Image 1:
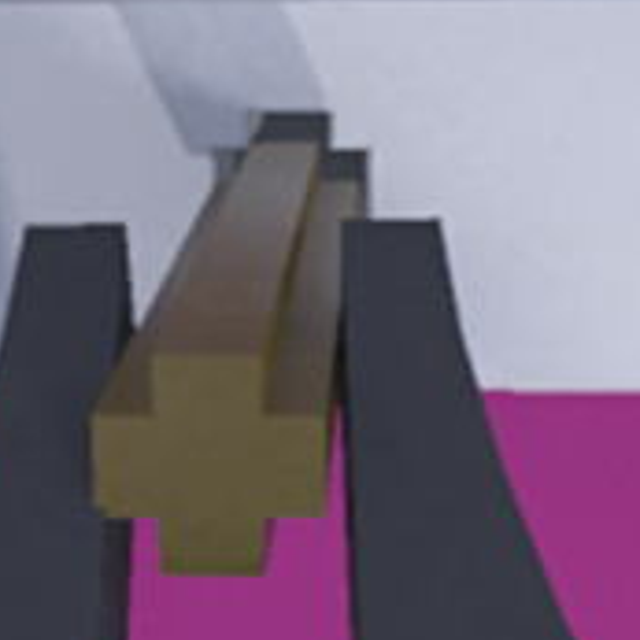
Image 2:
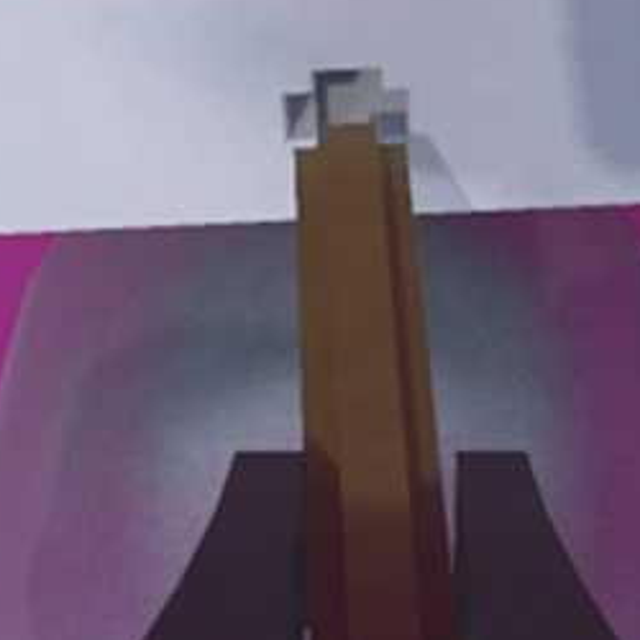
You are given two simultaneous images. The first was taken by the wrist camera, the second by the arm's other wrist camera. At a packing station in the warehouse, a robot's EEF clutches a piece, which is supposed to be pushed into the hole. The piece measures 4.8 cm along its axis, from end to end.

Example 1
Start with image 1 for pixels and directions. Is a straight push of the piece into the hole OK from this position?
Yes. It's lined up and straight, so slide it straight in.
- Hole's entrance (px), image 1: (289, 189)
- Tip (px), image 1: (286, 213)
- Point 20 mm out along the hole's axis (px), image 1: (267, 258)
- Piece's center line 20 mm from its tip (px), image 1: (263, 290)
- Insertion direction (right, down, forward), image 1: [0.05, -0.25, 0.97]
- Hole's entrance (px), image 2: (348, 117)
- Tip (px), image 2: (350, 163)
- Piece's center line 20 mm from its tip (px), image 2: (364, 375)
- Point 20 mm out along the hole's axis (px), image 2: (362, 314)
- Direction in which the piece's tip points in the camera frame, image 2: [-0.08, -0.74, 0.66]
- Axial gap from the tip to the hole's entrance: 5.5 mm
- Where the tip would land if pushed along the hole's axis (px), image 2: (347, 113)
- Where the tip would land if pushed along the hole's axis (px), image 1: (291, 196)
